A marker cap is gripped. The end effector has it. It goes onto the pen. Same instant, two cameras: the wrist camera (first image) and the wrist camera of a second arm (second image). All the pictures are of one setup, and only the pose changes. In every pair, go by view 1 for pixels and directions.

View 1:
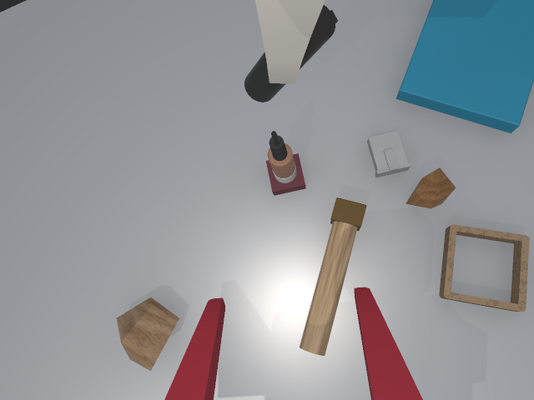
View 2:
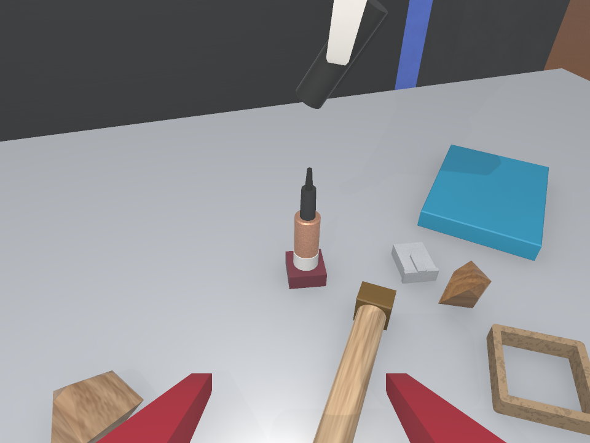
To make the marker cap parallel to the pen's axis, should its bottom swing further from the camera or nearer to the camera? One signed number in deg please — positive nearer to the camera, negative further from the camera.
10
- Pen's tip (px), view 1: (273, 133)
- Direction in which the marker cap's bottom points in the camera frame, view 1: [-0.39, 0.20, 0.90]

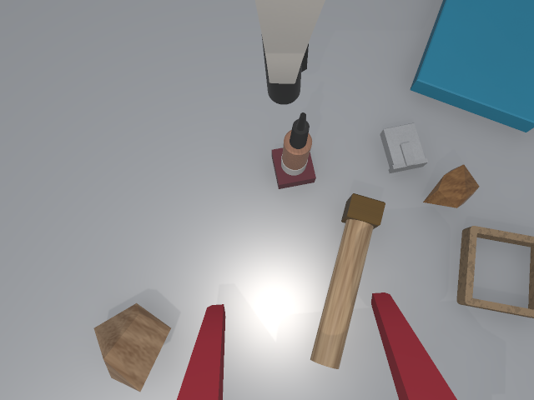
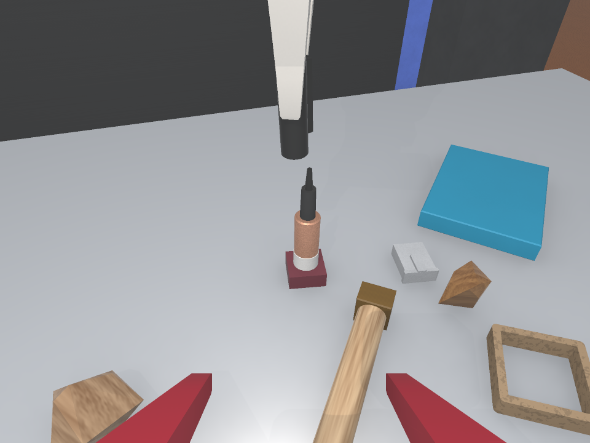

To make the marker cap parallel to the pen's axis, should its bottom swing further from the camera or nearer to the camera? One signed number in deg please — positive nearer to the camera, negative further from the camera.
0
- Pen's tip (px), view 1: (303, 115)
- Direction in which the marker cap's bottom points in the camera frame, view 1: [0.05, 0.23, 0.97]

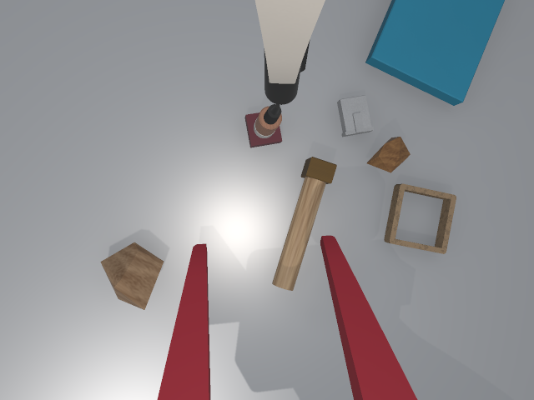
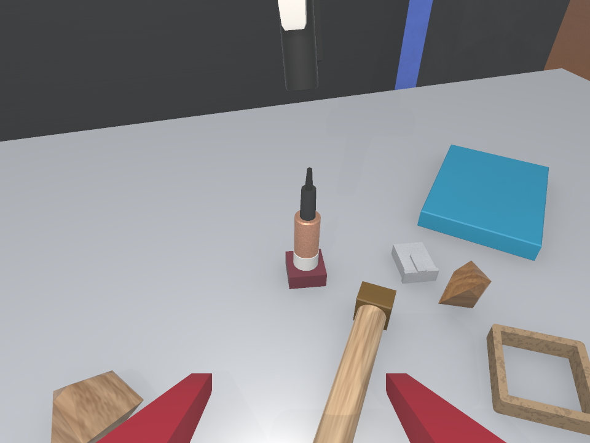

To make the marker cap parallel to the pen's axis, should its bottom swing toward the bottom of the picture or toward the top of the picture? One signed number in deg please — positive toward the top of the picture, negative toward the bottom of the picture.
13
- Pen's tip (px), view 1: (277, 106)
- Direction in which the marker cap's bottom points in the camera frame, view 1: [0.00, 0.23, 0.97]
